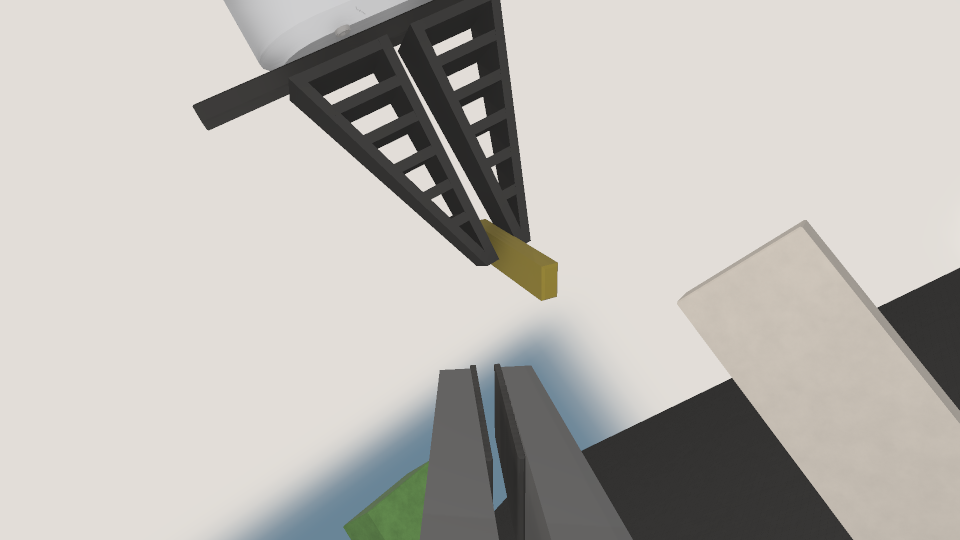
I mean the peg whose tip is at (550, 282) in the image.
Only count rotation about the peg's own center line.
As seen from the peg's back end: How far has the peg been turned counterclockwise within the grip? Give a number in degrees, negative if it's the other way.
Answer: 18
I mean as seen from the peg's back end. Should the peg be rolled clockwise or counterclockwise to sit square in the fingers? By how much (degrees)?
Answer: clockwise, 18°
